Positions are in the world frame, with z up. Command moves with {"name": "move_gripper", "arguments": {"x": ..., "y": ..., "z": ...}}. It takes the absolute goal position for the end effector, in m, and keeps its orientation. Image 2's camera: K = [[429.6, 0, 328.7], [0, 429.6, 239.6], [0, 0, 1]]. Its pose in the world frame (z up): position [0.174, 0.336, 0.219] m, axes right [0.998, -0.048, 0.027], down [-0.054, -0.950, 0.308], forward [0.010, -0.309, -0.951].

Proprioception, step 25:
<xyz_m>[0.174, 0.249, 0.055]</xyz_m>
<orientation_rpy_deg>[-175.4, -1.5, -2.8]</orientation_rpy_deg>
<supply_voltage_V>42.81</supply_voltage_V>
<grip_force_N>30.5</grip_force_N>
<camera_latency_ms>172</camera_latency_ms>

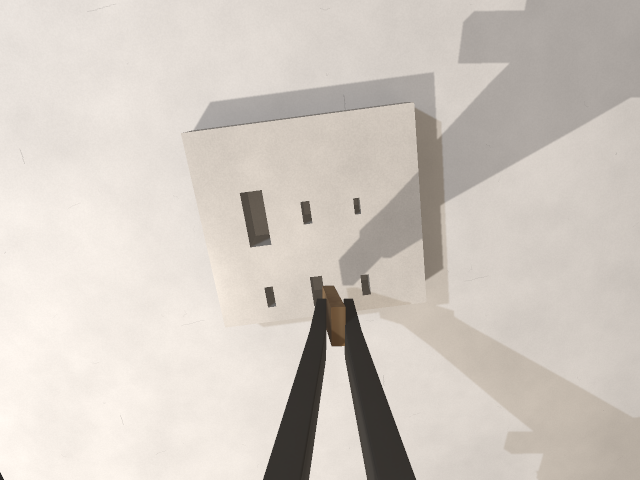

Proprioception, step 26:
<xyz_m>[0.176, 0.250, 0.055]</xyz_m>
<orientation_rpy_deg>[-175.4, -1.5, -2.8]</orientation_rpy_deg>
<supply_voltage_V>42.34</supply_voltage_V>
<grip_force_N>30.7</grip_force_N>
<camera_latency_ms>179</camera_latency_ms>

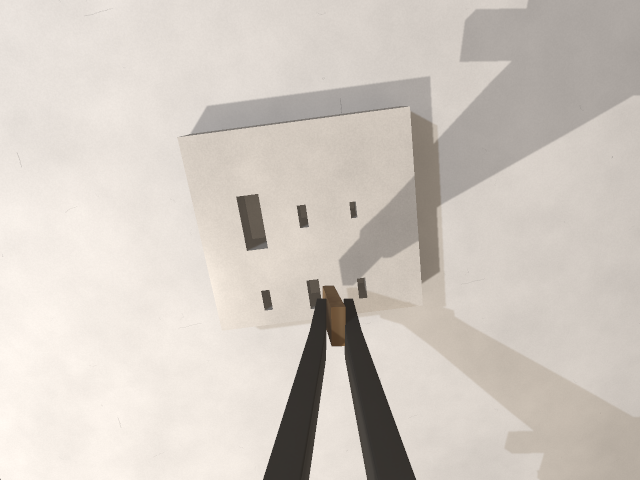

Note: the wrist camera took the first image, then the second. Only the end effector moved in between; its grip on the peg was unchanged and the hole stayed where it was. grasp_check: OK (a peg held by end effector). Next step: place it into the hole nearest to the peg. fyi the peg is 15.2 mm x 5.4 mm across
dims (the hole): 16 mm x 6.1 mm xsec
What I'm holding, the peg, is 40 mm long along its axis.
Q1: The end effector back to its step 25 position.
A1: {"name": "move_gripper", "arguments": {"x": 0.174, "y": 0.249, "z": 0.055}}
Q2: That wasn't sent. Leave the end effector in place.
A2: {"name": "move_gripper", "arguments": {"x": 0.176, "y": 0.250, "z": 0.055}}
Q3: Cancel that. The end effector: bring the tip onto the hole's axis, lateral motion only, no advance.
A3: {"name": "move_gripper", "arguments": {"x": 0.169, "y": 0.247, "z": 0.055}}
